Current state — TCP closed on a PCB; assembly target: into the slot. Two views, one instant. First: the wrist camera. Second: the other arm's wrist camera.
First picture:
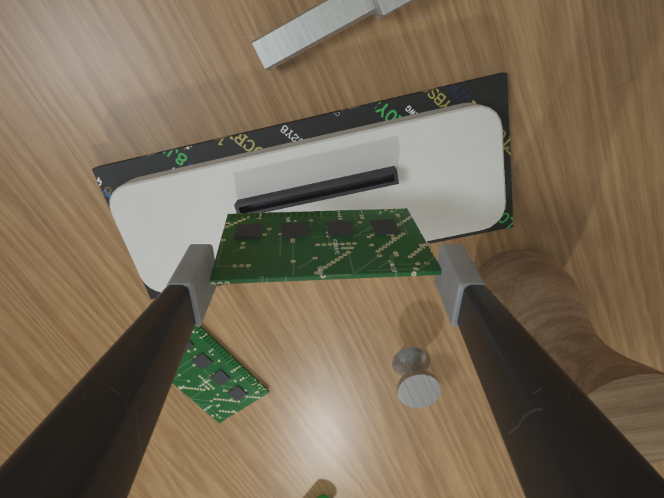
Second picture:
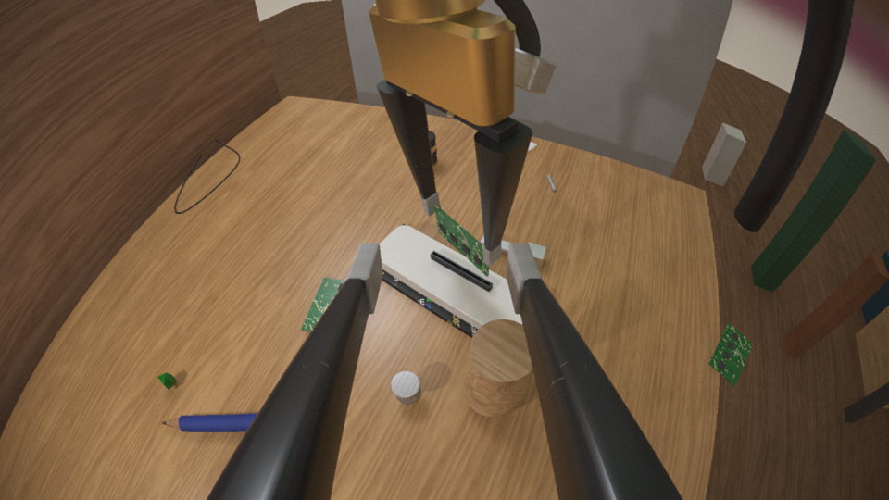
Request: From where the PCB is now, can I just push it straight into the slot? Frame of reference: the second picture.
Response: No. Swing the PCB's back end 2.1° right and 8.3° away from the camera, pivoting on its leading end. Roll it 12.5° counterclockwise, as seen from its back end. Move the PCB 1.3 mm left and 1.0 mm away from the camera. Then push it straight in.
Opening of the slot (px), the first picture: x=315, y=194
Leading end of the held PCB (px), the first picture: x=318, y=212
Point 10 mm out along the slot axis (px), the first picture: x=315, y=202
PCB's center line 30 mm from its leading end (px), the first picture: x=325, y=260
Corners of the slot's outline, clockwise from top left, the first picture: x=238, y=207, x=393, y=174, x=394, y=181, x=240, y=214
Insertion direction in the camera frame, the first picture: [0.00, -0.41, 0.91]
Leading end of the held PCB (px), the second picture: x=462, y=253
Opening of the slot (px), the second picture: x=460, y=268
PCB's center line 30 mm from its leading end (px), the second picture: x=461, y=233
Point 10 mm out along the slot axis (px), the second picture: x=460, y=261
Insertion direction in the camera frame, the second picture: [0.03, 0.64, 0.77]
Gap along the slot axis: 22.8 mm
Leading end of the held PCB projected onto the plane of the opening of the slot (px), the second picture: x=462, y=269
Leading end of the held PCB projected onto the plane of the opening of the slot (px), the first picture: x=319, y=193
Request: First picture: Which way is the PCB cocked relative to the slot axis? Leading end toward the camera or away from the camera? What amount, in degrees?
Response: Toward, 6.9°
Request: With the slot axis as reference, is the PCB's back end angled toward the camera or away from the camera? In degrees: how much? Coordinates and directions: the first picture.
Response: Away, 6.9°
